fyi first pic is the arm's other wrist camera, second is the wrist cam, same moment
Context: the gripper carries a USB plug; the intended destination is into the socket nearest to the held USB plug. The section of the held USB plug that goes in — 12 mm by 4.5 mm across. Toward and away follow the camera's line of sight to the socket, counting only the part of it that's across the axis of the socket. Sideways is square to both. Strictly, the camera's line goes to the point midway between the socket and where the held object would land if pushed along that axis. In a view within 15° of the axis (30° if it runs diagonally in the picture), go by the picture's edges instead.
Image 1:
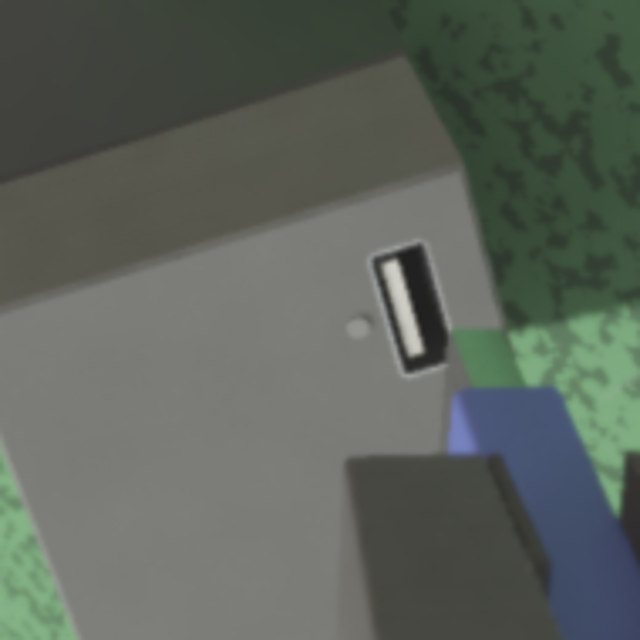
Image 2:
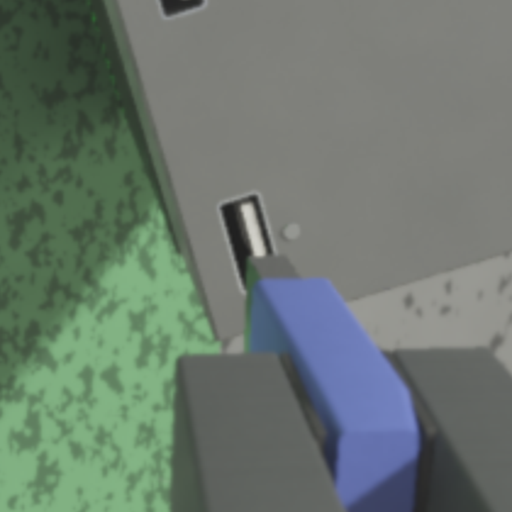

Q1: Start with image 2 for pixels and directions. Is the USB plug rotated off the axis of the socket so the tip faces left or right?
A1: left

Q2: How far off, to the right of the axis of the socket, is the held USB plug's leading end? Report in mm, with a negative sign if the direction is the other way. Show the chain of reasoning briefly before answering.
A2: Tip at (264, 304), socket at (250, 243)
Gap along the axis ≈ 17.5 mm
Pushed straight in, it lands at (236, 247)
Its miss has a component of 14.0 px left
Scale that way ≈ 8.09 px/mm
Offset = 14.0 / 8.09 = 1.7 mm
Answer: -1.7

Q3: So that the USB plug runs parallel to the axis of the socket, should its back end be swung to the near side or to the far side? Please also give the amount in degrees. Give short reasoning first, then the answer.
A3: Tip at (264, 304)
30 mm back along its center line: (328, 416)
If it were straight, that would be at (326, 432)
The difference has a component of 13.1 px to the near side
At about 9.08 px/mm, that's 13.1 / 9.08 = 1.4 mm
Its back end leans asin(1.4 / 30) = 3° that way, so its tip points to the far side
Answer: 3° to the far side

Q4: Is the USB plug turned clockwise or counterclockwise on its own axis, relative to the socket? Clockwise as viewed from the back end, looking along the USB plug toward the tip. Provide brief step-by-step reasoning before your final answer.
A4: Across its tip, its midline runs from (244, 304) to (284, 303)
Matched to the socket, that would run from (245, 310) to (283, 298)
So it's rolled about 17° clockwise
Answer: clockwise
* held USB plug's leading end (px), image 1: (470, 390)
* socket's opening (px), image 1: (413, 309)
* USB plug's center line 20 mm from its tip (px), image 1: (520, 525)
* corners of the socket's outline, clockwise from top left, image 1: (369, 257), (423, 241), (456, 360), (404, 375)
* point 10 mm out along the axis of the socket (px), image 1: (433, 357)
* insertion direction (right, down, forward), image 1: [-0.03, -0.43, 0.90]
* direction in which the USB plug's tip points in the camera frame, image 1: [-0.03, -0.48, 0.88]
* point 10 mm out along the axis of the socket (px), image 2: (266, 274)
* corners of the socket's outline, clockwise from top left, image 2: (218, 205), (257, 192), (281, 280), (243, 292)
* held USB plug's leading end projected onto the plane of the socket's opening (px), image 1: (432, 303)

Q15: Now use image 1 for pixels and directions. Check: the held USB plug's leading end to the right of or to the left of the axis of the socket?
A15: right

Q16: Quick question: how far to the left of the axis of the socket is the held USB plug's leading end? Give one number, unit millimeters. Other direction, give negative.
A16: -1.7
